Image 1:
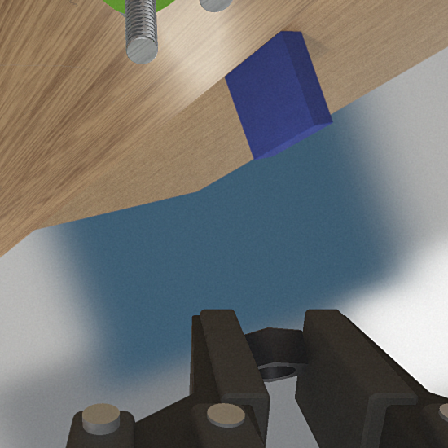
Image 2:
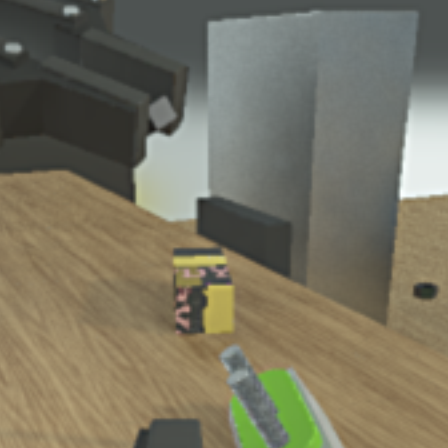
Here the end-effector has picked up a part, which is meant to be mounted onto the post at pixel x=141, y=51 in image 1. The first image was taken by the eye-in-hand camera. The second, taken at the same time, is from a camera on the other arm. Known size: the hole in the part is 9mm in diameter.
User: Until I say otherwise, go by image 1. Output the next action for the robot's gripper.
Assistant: Swing the part's back end 2 deg to the left, pivoting on its leading end. Shift the part 22 mm to the left and 7 mm toward the viewer. Then slide it straight on.
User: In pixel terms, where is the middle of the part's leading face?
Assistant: (266, 339)
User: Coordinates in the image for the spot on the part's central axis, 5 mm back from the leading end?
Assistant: (270, 363)
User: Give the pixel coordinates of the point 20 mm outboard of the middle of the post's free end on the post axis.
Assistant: (143, 116)
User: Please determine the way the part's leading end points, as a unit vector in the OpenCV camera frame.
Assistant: [-0.06, -0.92, 0.38]
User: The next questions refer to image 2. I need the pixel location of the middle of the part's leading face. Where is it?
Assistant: (157, 129)
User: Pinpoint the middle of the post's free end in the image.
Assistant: (237, 375)
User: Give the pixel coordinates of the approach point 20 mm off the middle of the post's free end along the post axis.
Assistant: (204, 324)
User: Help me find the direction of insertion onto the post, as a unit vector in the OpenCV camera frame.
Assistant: [0.52, 0.75, 0.41]
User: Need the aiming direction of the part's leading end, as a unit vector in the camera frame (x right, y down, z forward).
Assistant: [0.50, 0.78, 0.39]
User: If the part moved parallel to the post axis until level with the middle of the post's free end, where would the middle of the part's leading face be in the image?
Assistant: (277, 331)
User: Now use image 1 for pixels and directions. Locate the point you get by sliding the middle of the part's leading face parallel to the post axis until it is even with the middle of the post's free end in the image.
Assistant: (233, 62)
